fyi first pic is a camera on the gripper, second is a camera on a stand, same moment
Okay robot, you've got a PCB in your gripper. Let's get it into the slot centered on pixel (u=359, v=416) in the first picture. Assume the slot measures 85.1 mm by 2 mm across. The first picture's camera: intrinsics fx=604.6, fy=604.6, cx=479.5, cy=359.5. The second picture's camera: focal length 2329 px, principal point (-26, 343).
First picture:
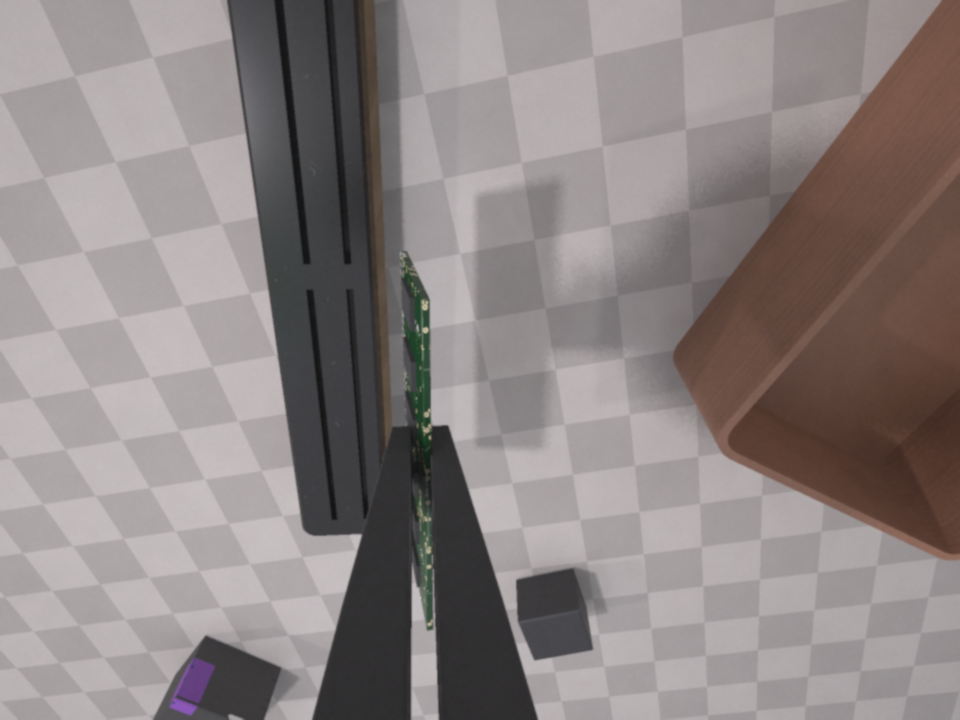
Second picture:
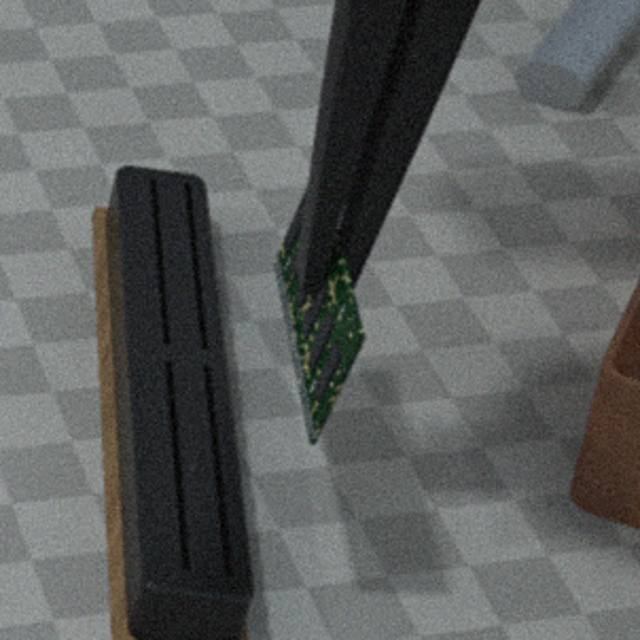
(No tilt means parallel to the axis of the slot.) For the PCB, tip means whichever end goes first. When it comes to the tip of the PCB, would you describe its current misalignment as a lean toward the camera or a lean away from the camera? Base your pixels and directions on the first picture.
Away

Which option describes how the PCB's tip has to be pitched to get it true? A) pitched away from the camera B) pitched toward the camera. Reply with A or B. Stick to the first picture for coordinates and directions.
B

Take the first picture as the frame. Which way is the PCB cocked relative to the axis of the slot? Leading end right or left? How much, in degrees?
Left, 7 degrees

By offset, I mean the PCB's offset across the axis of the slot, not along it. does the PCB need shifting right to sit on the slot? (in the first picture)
no

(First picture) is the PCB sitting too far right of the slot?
yes

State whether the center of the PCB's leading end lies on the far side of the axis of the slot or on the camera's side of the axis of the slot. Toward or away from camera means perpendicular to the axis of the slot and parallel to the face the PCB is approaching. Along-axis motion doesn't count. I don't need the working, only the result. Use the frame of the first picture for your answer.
Camera's side

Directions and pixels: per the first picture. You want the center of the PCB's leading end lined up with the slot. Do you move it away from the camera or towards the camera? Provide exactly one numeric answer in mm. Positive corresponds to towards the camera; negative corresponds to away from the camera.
-21
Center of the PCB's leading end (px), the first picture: (408, 410)
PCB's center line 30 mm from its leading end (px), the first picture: (425, 478)
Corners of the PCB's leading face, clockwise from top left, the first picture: (400, 259), (407, 259), (414, 530), (408, 531)
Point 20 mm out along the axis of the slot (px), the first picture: (353, 456)
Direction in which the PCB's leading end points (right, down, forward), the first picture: [-0.23, -0.42, 0.88]
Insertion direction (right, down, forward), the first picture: [-0.09, -0.48, 0.87]
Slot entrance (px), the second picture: (217, 464)
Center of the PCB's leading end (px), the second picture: (292, 349)
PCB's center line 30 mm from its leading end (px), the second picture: (334, 256)
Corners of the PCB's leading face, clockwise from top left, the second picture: (273, 267), (279, 268), (314, 440), (308, 439)
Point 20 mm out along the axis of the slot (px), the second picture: (234, 406)
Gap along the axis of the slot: 26 mm
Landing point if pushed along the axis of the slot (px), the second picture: (269, 425)
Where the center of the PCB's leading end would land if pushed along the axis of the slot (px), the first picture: (408, 361)
